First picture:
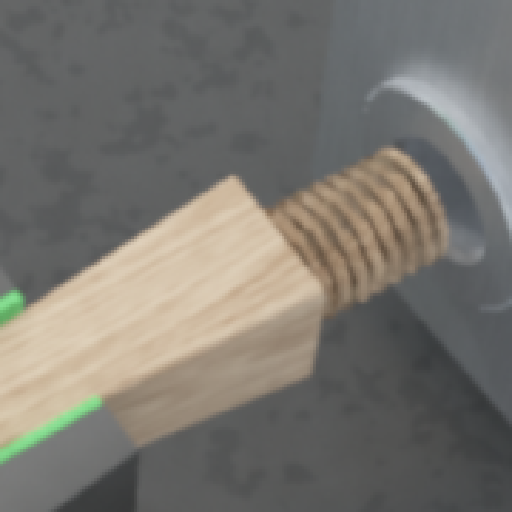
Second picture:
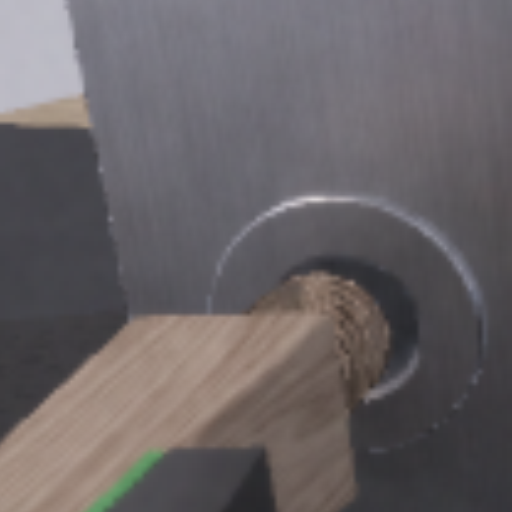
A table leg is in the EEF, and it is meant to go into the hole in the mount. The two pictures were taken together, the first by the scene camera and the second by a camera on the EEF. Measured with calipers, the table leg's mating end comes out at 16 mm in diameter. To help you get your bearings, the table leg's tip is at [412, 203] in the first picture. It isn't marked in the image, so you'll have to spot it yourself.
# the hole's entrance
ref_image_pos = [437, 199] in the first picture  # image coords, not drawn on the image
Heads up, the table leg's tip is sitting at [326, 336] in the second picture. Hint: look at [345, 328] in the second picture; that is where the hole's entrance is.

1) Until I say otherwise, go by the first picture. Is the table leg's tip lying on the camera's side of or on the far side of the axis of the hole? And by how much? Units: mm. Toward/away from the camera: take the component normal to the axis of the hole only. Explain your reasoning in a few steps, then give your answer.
The first picture: leading end at [412, 203], hole at [437, 199]
The second picture: leading end at [326, 336], hole at [345, 328]
Let g be the gap along the axis, d the offset away from the first picture's camera, and s the offset downward in the first picture
s ≈ -1.1 mm
In the first picture it looks 2.9 mm out along the axis: 0.91 g + 0.42 d = 2.9
In the second picture it looks 2.0 mm out along the axis: 0.46 g + 0.83 d - 0.31 s = 2.0
Solving: g = 3.0 mm, d = 0.3 mm
So: far side, 0.3 mm
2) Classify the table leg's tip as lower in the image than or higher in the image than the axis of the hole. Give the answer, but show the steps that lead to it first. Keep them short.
Leading end at [412, 203], hole at [437, 199]
Gap along the axis ≈ 3.1 mm
Pushed straight in, it lands at [432, 191]
Its miss has a component of 9.1 px up in the image
Scale that way ≈ 7.97 px/mm
Offset = 9.1 / 7.97 = 1.1 mm
So: higher
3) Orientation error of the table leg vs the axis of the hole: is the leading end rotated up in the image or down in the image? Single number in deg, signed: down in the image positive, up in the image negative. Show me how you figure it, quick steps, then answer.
Leading end at [412, 203]
50 mm back along its center line: [75, 379]
If it were straight, that would be at [82, 393]
The difference has a component of 15.7 px up in the image
At about 8.4 px/mm, that's 15.7 / 8.4 = 1.9 mm
Its back end leans asin(1.9 / 50) = 2° that way, so its leading end points down in the image
So: 2
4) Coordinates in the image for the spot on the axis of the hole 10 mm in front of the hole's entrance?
[374, 235]
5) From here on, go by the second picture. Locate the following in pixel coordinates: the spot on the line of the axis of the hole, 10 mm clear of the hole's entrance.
[315, 361]
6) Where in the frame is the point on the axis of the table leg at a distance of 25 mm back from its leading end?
[229, 425]
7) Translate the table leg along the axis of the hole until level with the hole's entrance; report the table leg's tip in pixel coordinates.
[335, 327]
